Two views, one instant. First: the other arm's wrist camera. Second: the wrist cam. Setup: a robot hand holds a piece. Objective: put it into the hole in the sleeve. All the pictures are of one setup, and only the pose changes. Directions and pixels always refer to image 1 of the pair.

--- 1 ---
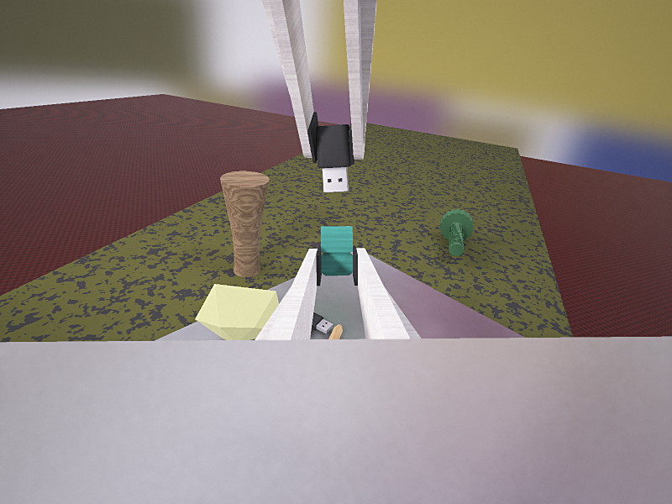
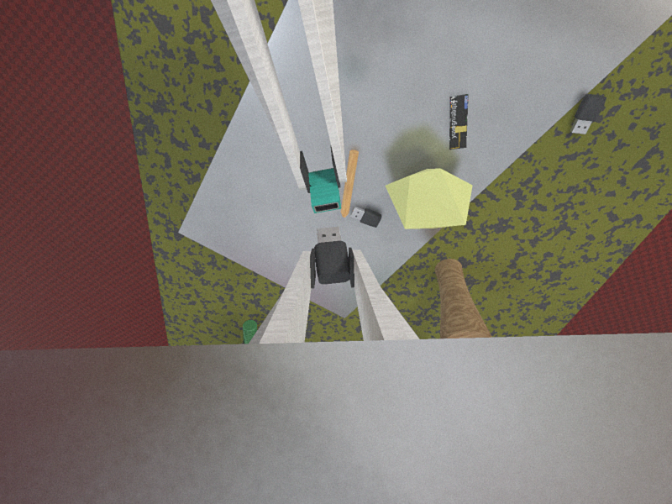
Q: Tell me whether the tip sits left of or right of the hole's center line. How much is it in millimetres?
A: 0.0 mm
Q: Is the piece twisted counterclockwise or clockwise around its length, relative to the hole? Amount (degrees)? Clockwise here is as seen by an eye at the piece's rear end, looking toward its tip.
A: Clockwise, 9 deg
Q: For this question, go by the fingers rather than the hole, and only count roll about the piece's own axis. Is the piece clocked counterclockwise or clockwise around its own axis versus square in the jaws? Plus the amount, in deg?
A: Counterclockwise, 1 deg
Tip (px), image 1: (336, 191)
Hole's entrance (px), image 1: (336, 226)
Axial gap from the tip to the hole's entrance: 17.2 mm

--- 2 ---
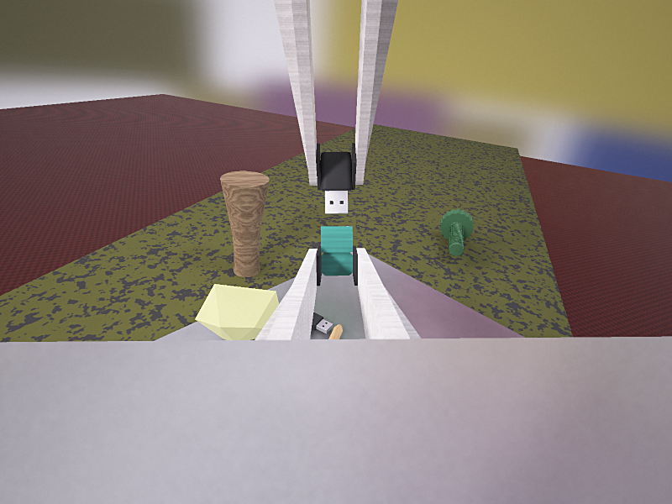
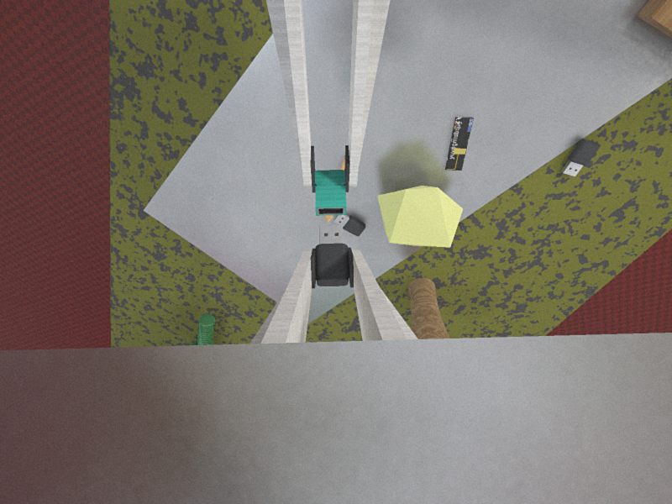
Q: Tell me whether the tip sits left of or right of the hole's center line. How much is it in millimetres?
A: Right, 0.1 mm
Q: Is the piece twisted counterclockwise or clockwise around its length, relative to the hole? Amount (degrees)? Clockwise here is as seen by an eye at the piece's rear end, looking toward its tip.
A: Counterclockwise, 1 deg
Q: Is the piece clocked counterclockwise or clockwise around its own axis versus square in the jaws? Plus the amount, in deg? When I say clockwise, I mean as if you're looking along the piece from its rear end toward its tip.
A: 0 deg
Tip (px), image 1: (336, 213)
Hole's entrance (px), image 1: (336, 226)
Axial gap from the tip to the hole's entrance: 6.6 mm

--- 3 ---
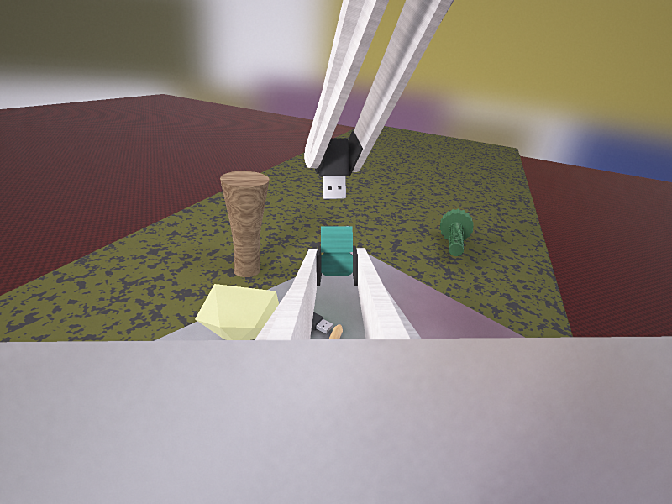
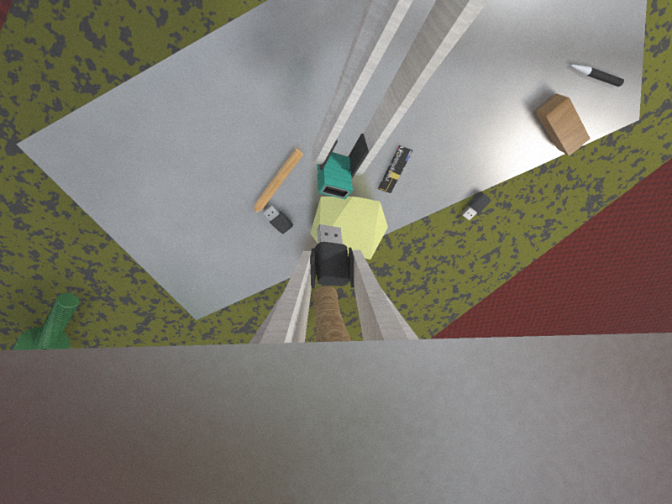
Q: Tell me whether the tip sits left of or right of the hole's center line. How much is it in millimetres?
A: Left, 0.8 mm
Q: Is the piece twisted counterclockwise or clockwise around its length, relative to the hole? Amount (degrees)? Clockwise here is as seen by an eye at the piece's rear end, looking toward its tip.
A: Counterclockwise, 4 deg
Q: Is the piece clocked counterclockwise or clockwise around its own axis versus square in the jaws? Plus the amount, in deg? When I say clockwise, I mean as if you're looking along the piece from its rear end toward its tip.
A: Clockwise, 22 deg
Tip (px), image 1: (334, 198)
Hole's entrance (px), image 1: (336, 226)
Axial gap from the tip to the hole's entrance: 15.0 mm

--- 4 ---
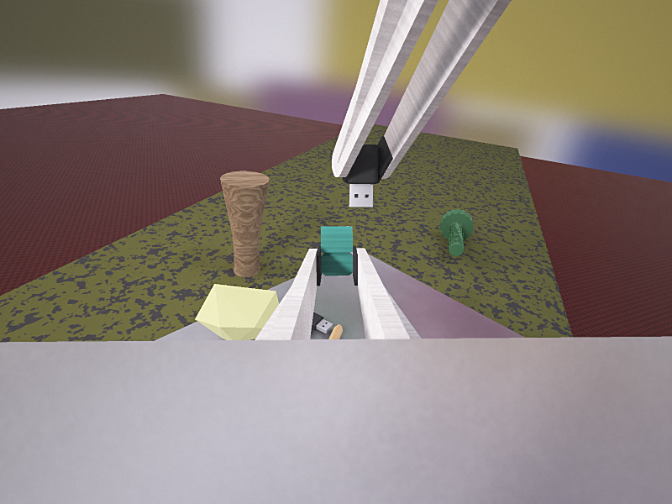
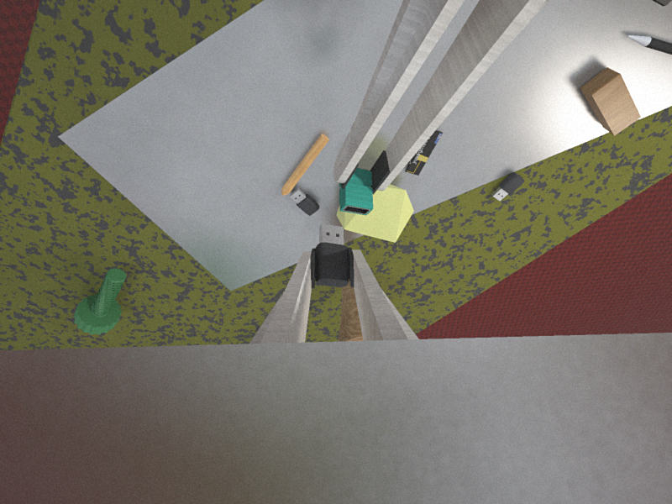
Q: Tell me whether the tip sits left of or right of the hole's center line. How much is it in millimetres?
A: Right, 12.6 mm
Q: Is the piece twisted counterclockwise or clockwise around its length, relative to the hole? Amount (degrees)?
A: Counterclockwise, 1 deg
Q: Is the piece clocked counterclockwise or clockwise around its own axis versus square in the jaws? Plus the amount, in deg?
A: Clockwise, 21 deg
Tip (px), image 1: (360, 206)
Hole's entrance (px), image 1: (336, 226)
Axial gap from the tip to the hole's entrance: 10.0 mm
